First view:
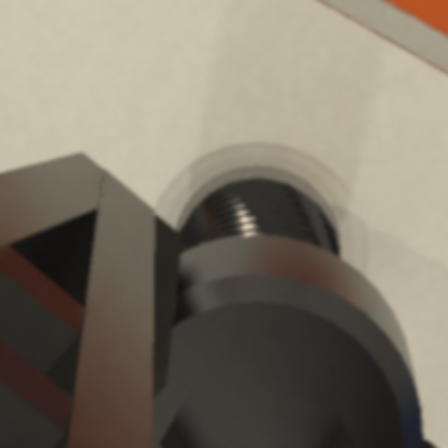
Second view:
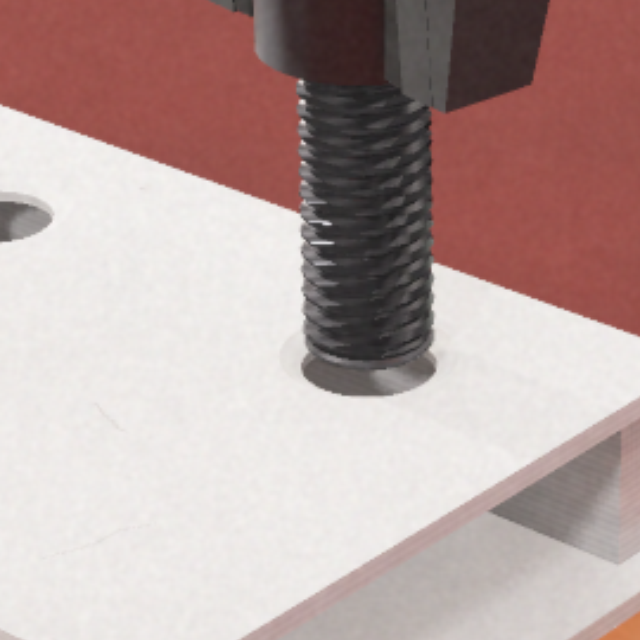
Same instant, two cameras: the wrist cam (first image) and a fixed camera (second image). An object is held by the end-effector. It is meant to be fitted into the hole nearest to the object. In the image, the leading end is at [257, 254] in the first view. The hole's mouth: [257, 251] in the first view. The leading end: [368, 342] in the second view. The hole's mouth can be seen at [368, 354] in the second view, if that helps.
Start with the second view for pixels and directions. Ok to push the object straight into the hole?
Yes. It's lined up and straight, so guide it straight in.
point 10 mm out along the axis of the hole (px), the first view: [257, 299]
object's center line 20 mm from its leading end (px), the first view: [257, 360]
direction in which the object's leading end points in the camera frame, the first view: [0.00, -0.12, 0.99]
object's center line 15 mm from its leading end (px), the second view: [365, 158]
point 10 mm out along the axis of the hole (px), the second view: [366, 233]
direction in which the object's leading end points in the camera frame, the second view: [0.01, 0.89, 0.46]
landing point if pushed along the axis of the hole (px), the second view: [369, 354]
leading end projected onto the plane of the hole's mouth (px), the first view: [257, 250]
